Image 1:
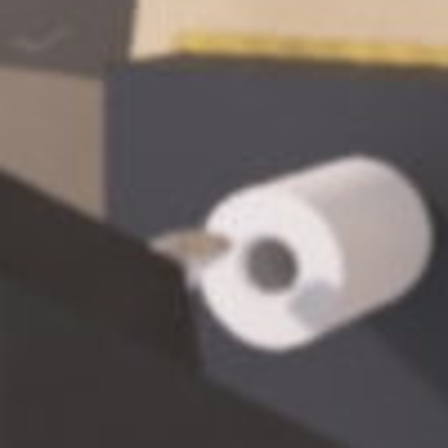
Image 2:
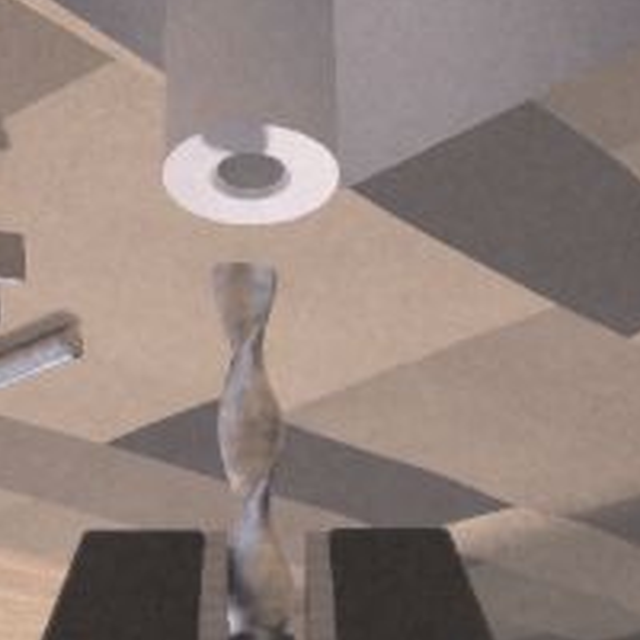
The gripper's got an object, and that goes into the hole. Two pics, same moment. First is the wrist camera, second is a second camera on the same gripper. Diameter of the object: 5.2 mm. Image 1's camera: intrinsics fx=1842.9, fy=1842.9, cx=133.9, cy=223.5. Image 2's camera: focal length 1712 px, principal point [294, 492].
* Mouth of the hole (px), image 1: [268, 268]
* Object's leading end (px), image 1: [211, 251]
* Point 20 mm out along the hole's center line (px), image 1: [152, 314]
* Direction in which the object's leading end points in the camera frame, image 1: [0.54, -0.19, 0.82]
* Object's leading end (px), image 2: [244, 270]
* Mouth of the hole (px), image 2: [250, 177]
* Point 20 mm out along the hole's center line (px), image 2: [251, 398]
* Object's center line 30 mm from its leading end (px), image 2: [260, 620]
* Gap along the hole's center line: 7 mm
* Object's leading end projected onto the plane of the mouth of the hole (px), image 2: [244, 199]
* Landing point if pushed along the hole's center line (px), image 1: [248, 238]
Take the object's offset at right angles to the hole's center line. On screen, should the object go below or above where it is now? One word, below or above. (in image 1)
below
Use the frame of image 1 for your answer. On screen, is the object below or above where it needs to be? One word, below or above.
above
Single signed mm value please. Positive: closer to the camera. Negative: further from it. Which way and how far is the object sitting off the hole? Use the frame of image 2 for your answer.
-3
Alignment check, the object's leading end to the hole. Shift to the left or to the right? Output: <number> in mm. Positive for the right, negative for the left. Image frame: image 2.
1
